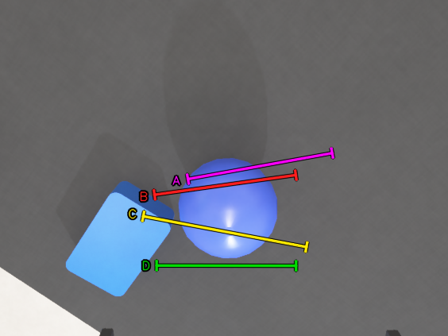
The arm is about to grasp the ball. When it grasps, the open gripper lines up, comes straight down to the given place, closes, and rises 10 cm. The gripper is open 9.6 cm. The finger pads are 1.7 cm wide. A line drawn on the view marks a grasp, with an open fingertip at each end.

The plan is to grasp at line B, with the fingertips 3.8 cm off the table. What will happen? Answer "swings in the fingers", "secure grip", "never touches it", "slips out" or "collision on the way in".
secure grip
